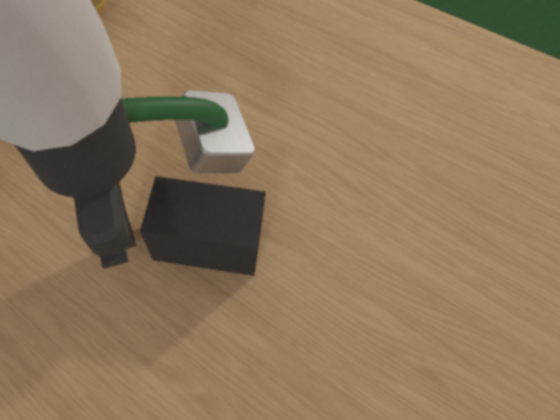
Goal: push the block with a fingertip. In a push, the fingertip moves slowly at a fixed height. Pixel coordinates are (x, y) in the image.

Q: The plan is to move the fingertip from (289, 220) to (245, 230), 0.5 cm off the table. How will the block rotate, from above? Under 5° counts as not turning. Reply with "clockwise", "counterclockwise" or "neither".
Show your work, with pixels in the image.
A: In the image, it goes mostly left.
The center of mass is at (206, 227). Projected to the push's height, it's at (208, 240).
The push's line passes through the center of mass.
Pushing left, through the center of mass, slides it with almost no turn.
Answer: neither
